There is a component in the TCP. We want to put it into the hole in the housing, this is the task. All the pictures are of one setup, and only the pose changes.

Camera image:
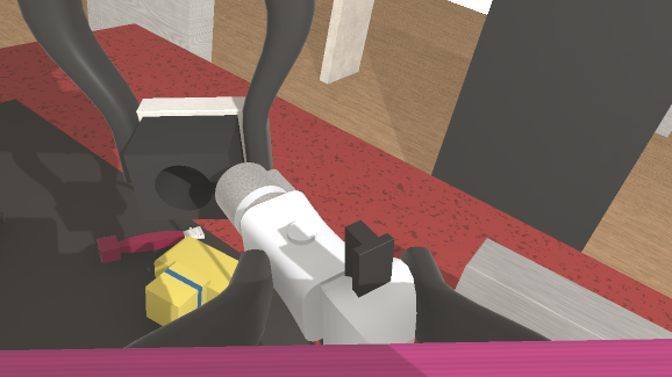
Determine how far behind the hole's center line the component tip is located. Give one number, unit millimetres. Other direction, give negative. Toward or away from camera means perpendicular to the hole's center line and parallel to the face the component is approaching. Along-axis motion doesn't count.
-10
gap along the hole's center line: 5 mm

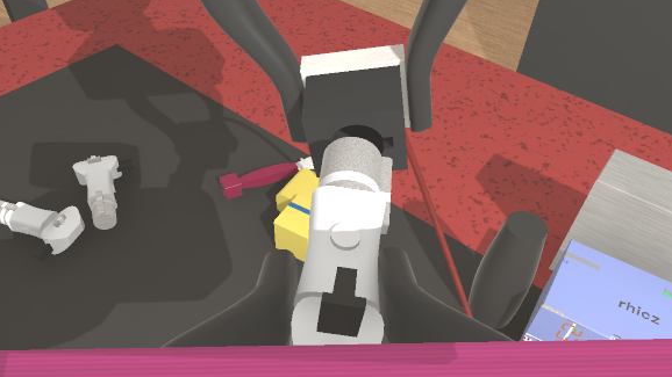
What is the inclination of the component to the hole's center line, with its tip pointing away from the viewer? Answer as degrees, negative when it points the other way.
-1
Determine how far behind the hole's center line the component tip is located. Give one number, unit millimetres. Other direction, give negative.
-6
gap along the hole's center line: 11 mm

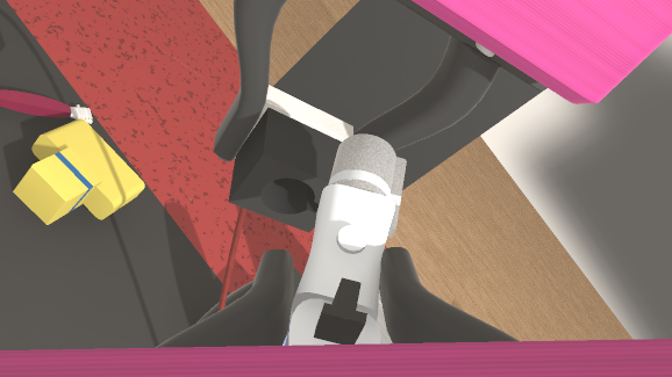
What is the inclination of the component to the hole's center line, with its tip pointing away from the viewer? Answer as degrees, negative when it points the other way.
-4
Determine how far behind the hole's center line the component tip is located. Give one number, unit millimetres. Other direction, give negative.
-20
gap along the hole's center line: 3 mm

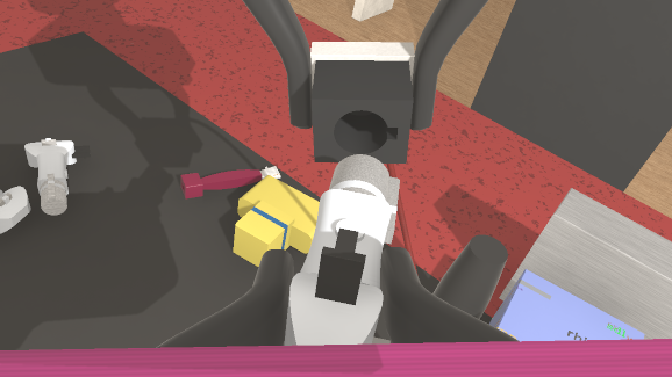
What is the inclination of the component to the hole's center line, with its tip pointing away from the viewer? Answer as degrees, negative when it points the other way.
7
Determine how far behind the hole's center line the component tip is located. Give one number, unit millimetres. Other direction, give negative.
3
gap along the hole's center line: 14 mm

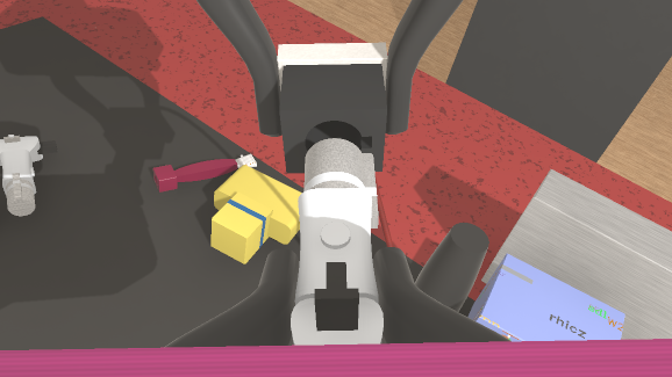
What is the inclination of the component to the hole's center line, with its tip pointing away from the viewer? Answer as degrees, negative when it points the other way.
0
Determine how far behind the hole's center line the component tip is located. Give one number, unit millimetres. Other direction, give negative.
0
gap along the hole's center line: 6 mm

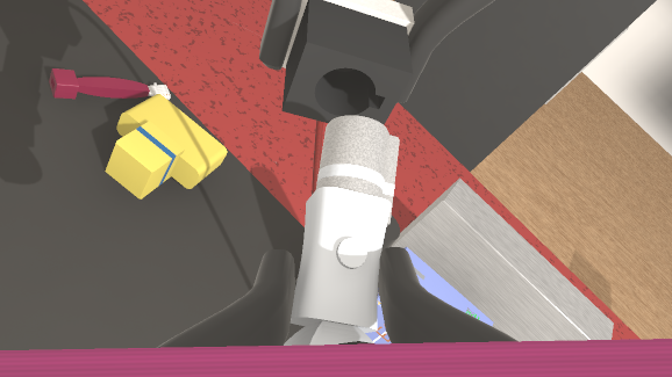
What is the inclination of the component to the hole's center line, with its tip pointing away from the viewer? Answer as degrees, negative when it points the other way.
-20
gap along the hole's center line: 13 mm
